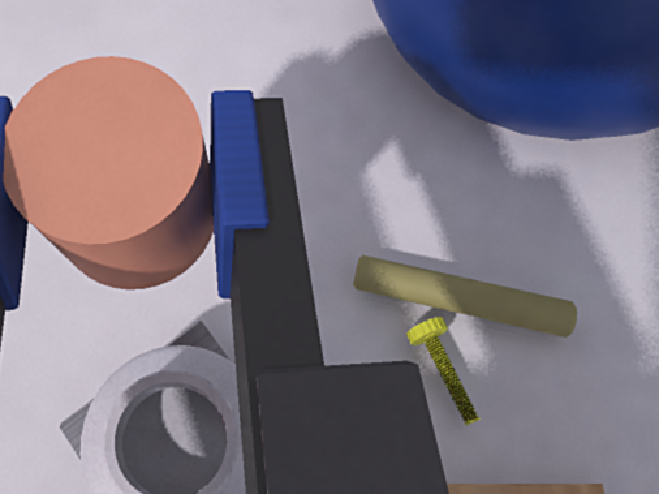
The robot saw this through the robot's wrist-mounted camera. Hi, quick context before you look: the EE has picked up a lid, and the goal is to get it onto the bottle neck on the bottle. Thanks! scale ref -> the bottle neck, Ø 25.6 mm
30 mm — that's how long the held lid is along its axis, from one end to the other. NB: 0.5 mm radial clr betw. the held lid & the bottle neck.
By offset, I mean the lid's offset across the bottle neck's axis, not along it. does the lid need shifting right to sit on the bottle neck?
yes

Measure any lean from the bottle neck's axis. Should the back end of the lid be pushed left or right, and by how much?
Right, 3°

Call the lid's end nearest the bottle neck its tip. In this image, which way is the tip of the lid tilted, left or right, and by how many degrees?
Right, 3 degrees

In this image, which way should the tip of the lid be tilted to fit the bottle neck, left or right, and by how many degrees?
Left, 3 degrees

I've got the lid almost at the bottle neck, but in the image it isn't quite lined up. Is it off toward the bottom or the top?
top

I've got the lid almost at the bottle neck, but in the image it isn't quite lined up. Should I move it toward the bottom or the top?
bottom

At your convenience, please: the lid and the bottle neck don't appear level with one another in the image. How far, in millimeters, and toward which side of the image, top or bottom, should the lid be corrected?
Toward the bottom, 38.5 mm
